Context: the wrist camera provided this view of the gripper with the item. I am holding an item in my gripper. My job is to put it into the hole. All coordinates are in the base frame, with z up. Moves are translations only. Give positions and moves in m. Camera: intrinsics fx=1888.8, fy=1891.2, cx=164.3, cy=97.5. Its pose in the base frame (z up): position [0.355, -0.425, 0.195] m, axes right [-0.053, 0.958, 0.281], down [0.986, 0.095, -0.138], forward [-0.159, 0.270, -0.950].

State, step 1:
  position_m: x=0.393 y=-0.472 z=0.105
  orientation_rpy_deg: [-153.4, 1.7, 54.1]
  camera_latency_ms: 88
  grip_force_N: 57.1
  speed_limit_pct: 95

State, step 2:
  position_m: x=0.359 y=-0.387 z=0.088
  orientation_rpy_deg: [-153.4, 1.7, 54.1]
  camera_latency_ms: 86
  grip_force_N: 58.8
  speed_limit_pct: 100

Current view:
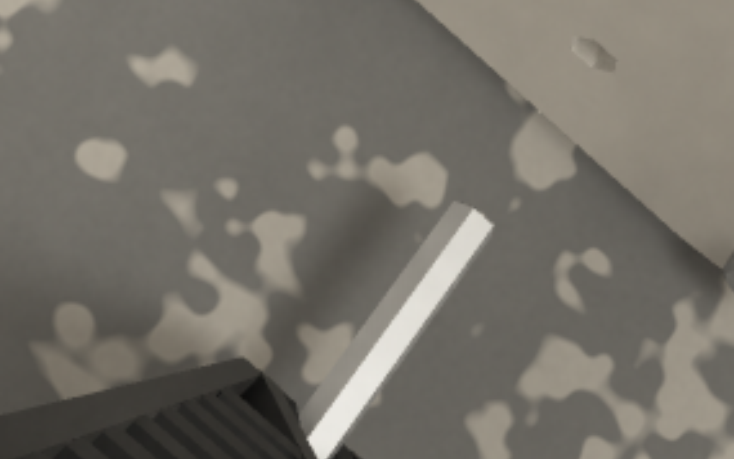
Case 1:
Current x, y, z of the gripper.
x=0.359 y=-0.387 z=0.088

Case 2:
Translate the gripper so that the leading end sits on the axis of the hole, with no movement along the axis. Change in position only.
x=0.000 y=-0.001 z=0.003
